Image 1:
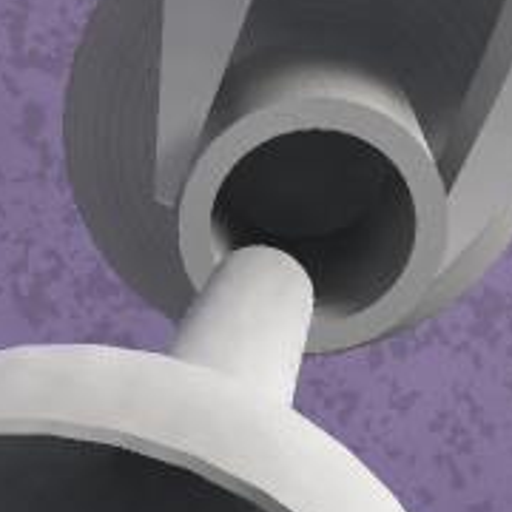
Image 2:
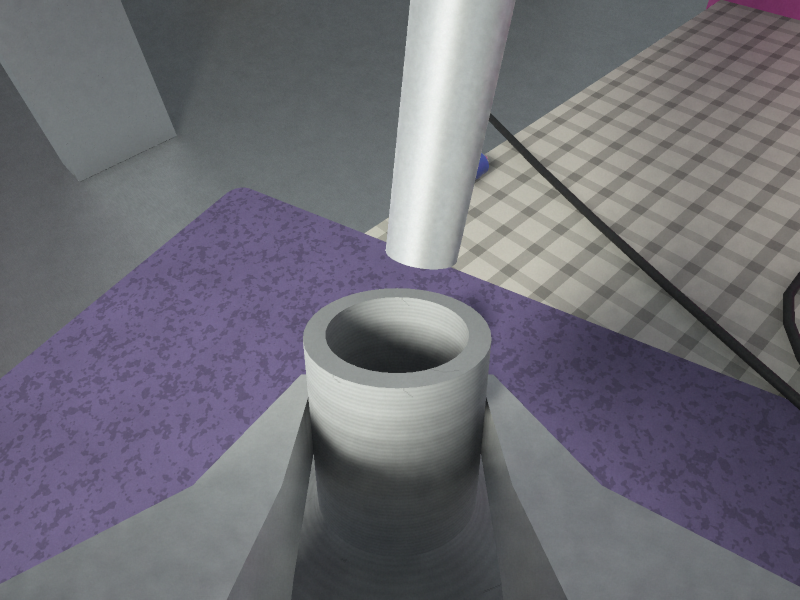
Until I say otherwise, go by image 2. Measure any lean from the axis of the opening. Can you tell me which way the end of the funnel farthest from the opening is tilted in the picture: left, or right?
Right

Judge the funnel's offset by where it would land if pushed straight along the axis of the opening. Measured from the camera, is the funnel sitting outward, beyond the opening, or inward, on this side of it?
Outward

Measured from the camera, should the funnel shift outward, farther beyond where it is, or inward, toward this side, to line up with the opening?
Inward

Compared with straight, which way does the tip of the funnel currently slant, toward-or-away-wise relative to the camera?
Toward the camera

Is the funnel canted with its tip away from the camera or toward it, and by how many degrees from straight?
Tip toward the camera, 2.9°

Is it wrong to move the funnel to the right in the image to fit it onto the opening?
Yes

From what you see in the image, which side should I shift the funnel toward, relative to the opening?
The left
